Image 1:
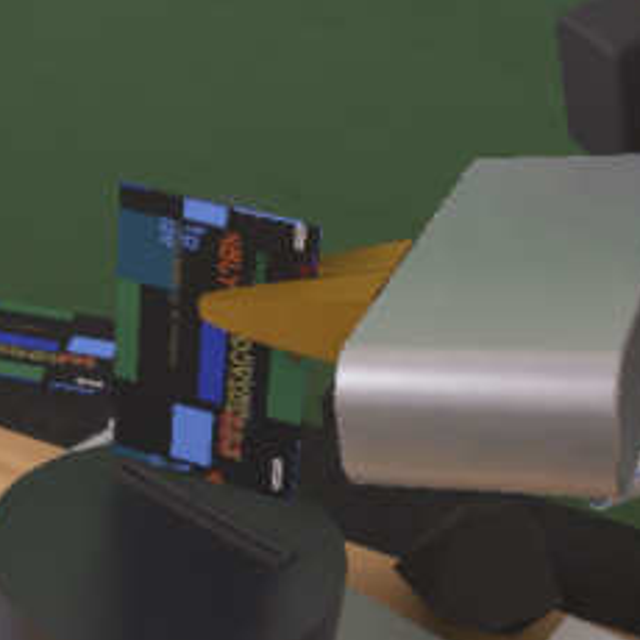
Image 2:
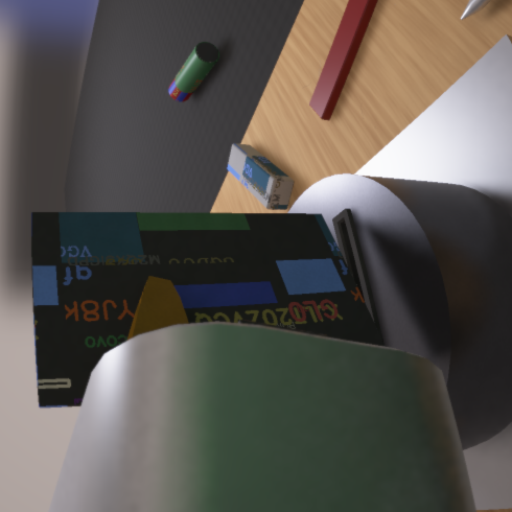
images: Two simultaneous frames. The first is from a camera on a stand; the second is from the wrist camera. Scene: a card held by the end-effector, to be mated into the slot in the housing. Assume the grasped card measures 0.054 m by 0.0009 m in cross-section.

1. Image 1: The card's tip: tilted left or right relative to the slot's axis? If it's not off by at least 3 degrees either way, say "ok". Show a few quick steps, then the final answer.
Tip at (201, 476)
50 mm back along its center line: (211, 325)
If it were straight, that would be at (216, 322)
The difference has a component of 5.5 px left
At about 3.8 px/mm, that's 5.5 / 3.8 = 1.4 mm
Its rear end leans asin(1.4 / 50) = 2° that way, so its tip points right
So: ok

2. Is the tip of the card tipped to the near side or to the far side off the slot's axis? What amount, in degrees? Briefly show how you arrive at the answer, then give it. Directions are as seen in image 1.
If it were straight, the card would be seen about 55° from end-on
It's seen about 53° from end-on
Its rear end leans 55 - 53 = 2° to the near side, so its tip points to the far side
So: 2 degrees to the far side

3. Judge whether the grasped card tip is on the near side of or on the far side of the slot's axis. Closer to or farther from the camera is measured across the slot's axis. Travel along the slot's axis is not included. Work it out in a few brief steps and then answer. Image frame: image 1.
Image 1: tip at (201, 476), slot at (201, 508)
Image 2: tip at (355, 283), slot at (362, 308)
Let g be the gap along the axis, d the offset away from image 1's camera, and s the offset to the right in image 1
s ≈ -1.1 mm
In image 1 it looks 9.0 mm out along the axis: 0.81 g + 0.59 d = 9.0
In image 2 it looks 1.3 mm out along the axis: 0.78 g - 0.4 d - 0.48 s = 1.3
Solving: g = 5.2 mm, d = 8.2 mm
So: Far side

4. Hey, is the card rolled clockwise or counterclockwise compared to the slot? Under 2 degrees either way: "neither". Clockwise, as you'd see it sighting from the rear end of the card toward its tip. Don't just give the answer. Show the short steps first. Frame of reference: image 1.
Across its tip, its midline runs from (117, 452) to (287, 500)
Matched to the slot, that would run from (132, 438) to (273, 516)
So it's rolled about 18° counterclockwise
So: Counterclockwise

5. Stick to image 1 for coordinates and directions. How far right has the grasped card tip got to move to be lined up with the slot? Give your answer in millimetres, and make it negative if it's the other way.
1.1

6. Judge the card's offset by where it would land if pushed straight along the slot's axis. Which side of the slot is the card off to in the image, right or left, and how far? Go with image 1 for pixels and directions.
Left, 1.1 mm
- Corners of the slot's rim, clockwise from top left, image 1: (124, 468), (130, 465), (284, 551), (278, 555)
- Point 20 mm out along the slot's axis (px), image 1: (207, 449)
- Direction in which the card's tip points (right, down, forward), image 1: [-0.03, 0.81, 0.58]
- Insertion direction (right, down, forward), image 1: [-0.06, 0.83, 0.55]
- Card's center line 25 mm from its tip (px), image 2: (276, 289)
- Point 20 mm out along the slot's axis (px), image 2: (304, 313)
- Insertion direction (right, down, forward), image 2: [0.93, 0.02, 0.36]
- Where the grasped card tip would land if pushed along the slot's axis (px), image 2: (369, 283)
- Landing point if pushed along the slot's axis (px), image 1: (199, 491)
